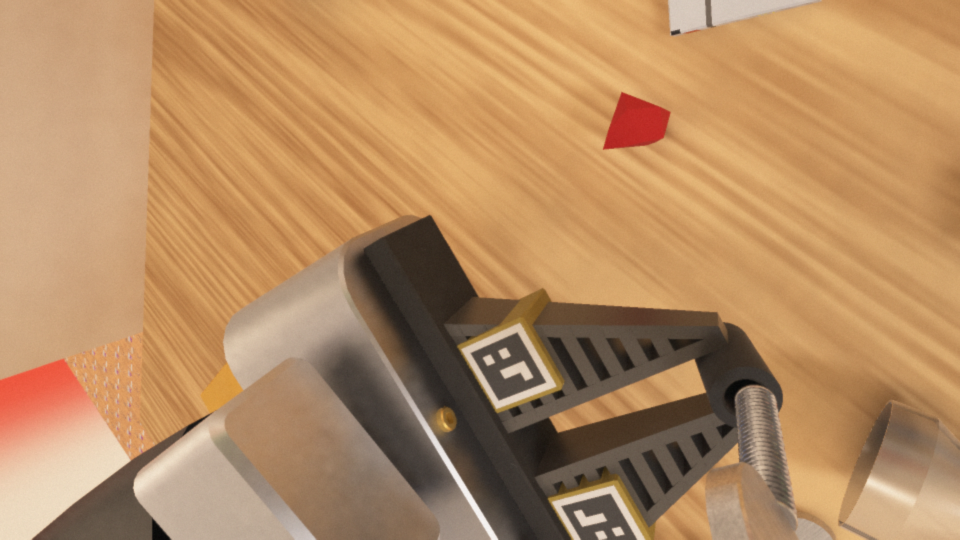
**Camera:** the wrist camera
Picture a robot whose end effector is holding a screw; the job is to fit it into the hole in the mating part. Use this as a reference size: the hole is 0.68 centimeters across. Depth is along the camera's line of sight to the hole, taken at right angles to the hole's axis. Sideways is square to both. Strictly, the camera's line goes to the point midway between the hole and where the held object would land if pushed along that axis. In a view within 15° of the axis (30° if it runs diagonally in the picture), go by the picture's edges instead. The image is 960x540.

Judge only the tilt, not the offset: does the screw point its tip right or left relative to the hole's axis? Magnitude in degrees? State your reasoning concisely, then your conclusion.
Tip at (755, 400)
20 mm back along its center line: (766, 488)
If it were straight, that would be at (793, 473)
The difference has a component of 31.6 px left
At about 8.54 px/mm, that's 31.6 / 8.54 = 3.7 mm
Its rear end leans asin(3.7 / 20) = 11° that way, so its tip points right
Answer: 11° right
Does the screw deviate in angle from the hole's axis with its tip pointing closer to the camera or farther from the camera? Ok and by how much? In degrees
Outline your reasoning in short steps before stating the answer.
Tip at (755, 400)
20 mm back along its center line: (766, 488)
If it were straight, that would be at (793, 473)
The difference has a component of 7.8 px farther from the camera
At about 7.49 px/mm, that's 7.8 / 7.49 = 1.0 mm
Its rear end leans asin(1.0 / 20) = 3° that way, so its tip points closer to the camera
Answer: 3° closer
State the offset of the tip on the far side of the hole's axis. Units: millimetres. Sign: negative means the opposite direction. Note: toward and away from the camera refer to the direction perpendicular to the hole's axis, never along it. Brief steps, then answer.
Tip at (755, 400), hole at (745, 398)
Gap along the axis ≈ 7.6 mm
Pushed straight in, it lands at (744, 380)
Its miss has a component of 17.2 px closer to the camera
Scale that way ≈ 5.59 px/mm
Offset = 17.2 / 5.59 = 3.1 mm
Answer: -3.1
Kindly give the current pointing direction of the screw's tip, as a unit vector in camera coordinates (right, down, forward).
[0.35, -0.37, 0.86]
